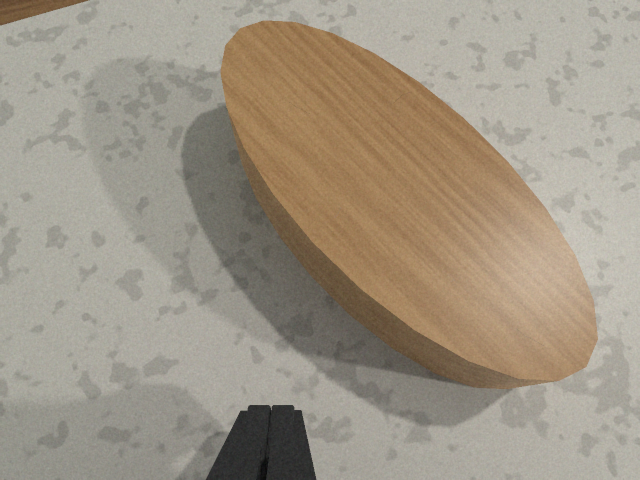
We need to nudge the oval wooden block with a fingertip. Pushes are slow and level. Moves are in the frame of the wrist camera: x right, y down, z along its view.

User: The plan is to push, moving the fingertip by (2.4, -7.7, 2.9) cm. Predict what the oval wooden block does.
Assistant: It slides, and turns clockwise by about 25° (seen from above).
